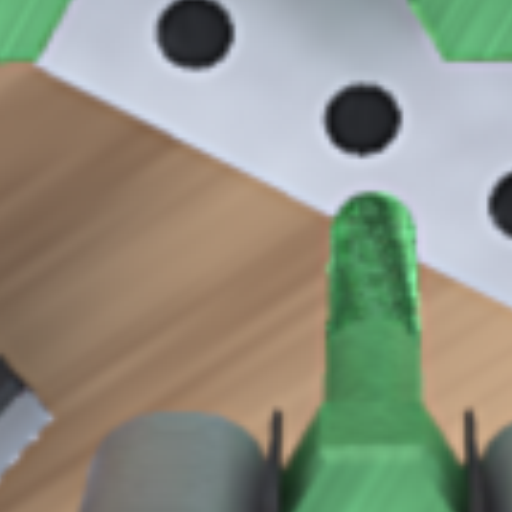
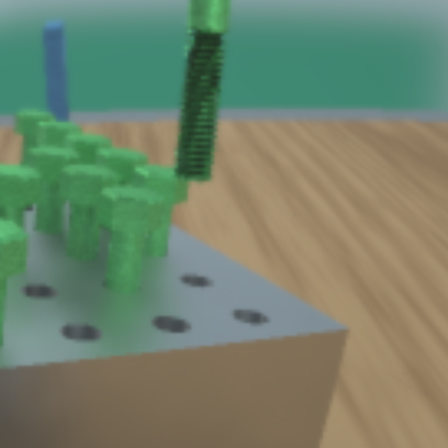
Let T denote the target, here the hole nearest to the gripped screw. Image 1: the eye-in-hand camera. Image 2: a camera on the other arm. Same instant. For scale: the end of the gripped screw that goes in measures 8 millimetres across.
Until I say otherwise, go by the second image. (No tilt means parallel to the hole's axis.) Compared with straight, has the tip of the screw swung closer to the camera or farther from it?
farther

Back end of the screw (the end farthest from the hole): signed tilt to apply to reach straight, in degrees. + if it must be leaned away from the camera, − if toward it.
2°

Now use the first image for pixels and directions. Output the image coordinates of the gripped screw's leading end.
[373, 229]

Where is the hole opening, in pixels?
[362, 119]

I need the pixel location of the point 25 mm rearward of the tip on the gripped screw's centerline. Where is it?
[373, 344]

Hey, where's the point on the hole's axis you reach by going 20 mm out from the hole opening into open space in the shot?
[369, 188]

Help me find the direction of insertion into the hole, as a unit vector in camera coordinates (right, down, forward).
[-0.04, -0.23, 0.97]

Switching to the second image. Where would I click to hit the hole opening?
[171, 324]

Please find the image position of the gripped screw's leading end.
[192, 177]

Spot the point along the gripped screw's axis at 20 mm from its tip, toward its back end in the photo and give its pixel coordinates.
[203, 73]

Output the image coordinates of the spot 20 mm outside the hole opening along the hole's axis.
[184, 229]

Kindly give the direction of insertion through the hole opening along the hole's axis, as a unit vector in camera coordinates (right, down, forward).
[-0.09, 0.93, 0.35]

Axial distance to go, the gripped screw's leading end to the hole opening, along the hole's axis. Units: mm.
30.5 mm

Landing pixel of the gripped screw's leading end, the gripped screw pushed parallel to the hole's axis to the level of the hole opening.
[171, 324]

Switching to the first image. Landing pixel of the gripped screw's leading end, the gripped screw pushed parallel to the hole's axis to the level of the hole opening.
[362, 119]
